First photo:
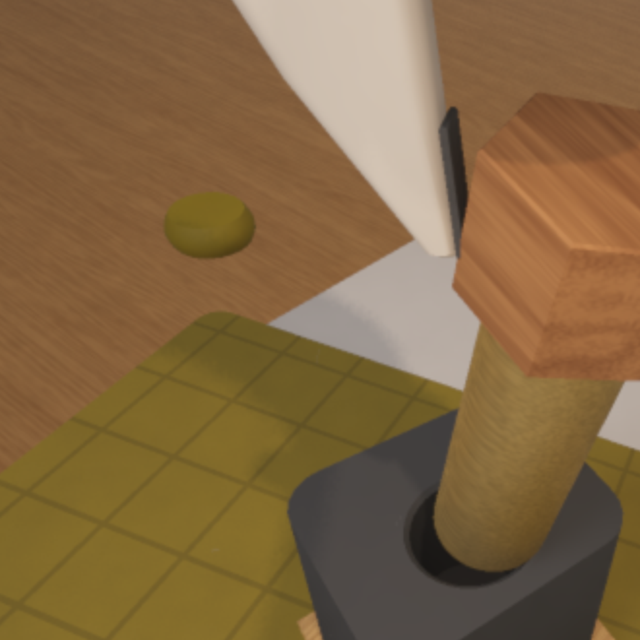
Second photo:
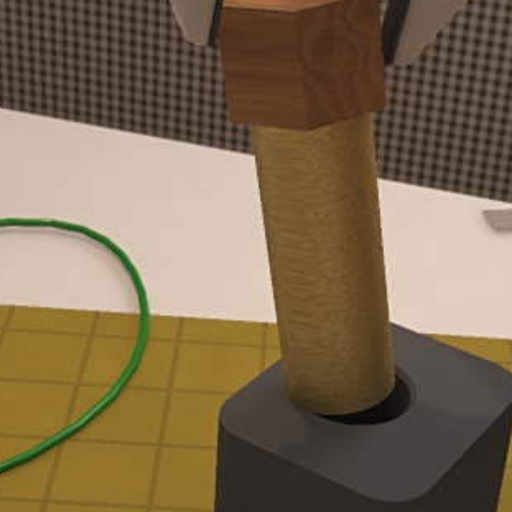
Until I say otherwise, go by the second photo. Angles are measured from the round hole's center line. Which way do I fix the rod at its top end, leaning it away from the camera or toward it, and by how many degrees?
Toward the camera, 1.8°

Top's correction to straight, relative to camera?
1.8° toward the camera.

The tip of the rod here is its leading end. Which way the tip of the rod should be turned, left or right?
It should be turned to the left.

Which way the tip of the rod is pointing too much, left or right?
It points too much to the right.

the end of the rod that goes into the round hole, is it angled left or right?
right

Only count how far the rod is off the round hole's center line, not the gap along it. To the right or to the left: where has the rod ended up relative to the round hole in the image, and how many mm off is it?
To the left, 3.9 mm

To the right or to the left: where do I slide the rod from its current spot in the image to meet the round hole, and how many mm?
To the right, 3.9 mm

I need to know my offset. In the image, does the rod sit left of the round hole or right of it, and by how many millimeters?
Left of it, 3.9 mm

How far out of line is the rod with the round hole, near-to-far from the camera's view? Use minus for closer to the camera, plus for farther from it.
-3.4 mm

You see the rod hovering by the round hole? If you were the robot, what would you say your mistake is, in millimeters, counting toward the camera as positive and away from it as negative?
+3.4 mm
